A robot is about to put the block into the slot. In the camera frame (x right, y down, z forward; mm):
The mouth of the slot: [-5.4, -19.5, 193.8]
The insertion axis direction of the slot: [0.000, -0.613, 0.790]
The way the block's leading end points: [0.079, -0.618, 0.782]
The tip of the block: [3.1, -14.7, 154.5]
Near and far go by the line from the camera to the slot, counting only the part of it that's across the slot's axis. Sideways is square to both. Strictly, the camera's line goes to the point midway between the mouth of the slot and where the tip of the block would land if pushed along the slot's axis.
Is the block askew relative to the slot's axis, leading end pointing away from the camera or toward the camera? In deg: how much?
0.6° toward
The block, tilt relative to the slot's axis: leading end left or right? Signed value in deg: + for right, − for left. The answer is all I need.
+4.5
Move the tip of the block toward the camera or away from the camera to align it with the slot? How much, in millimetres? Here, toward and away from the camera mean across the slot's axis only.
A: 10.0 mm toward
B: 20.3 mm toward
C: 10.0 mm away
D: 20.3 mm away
D
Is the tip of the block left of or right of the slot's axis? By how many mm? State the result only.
8.3 mm right
